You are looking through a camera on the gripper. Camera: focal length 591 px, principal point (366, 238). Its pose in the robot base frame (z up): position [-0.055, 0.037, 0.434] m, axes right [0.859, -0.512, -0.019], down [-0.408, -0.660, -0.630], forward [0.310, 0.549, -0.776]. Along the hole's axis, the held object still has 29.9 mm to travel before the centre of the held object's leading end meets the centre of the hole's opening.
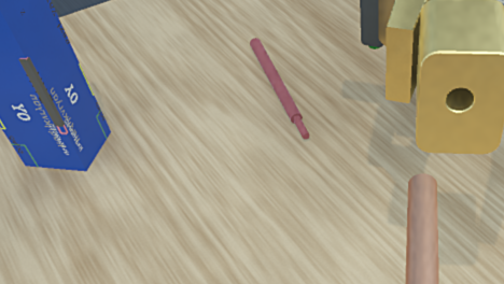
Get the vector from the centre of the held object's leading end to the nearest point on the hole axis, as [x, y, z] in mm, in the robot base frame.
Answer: [8.1, -5.4, 1.1]
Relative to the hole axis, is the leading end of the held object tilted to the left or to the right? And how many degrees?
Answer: 0 degrees
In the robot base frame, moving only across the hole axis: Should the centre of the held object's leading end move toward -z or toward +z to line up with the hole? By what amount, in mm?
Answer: +z, 1 mm
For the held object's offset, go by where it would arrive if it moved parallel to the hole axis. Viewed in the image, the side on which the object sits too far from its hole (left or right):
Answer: Left
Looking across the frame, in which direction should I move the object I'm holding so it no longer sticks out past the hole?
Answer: To the right.
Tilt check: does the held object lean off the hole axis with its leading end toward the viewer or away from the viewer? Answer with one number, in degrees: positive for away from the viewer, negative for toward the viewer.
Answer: +1
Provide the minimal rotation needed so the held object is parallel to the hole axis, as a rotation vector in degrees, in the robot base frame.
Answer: [1, -1, 0]
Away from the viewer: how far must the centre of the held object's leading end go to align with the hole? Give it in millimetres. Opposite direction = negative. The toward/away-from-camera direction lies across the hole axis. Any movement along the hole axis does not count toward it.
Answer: 0
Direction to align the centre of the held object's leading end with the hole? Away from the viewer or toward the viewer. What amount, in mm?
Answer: 0 mm
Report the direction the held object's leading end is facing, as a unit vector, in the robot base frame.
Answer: [0.57, 0.82, -0.04]
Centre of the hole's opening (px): (459, 100)
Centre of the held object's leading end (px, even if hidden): (422, 182)
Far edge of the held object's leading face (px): (423, 190)
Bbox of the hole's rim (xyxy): [445, 88, 474, 111]
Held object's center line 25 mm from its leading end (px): (422, 266)
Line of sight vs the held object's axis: 43 degrees
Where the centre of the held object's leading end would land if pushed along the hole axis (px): (422, 102)
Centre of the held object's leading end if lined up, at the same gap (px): (465, 180)
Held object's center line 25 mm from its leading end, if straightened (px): (422, 268)
